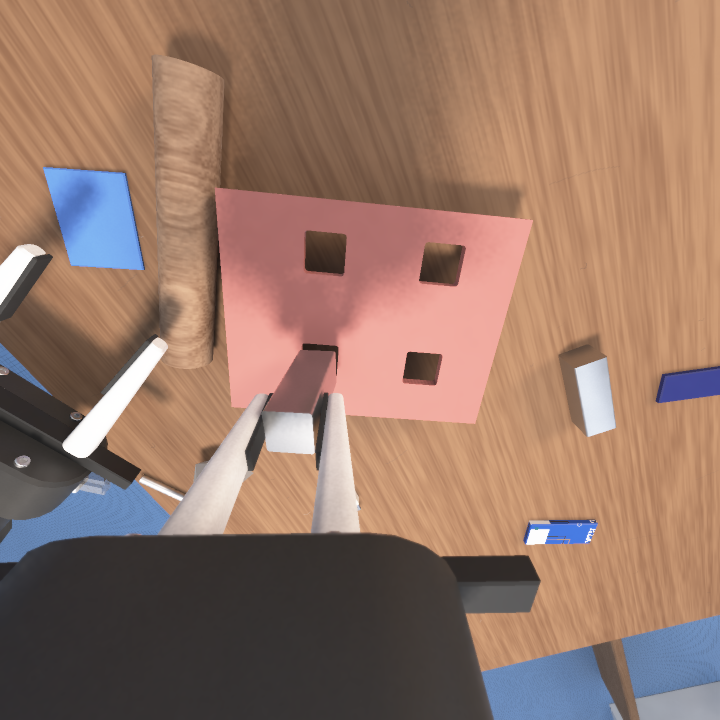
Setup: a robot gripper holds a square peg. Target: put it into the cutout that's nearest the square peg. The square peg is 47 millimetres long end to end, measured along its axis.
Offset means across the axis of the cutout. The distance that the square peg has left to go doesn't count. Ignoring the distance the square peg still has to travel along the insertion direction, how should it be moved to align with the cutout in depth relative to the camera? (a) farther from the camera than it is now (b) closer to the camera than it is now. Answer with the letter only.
a

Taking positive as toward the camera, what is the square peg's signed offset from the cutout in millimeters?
+1.2 mm

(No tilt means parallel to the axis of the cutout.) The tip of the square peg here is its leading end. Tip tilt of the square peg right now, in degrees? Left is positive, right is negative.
-6.0°

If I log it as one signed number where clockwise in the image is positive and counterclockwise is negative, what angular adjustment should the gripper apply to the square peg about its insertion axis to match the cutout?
5.2°

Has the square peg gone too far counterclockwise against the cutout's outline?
Yes

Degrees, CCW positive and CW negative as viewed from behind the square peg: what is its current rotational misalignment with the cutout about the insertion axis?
5.2°

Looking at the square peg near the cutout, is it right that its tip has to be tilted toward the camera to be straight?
No

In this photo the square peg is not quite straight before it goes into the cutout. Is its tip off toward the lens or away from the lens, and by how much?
Toward the lens, 1.9°
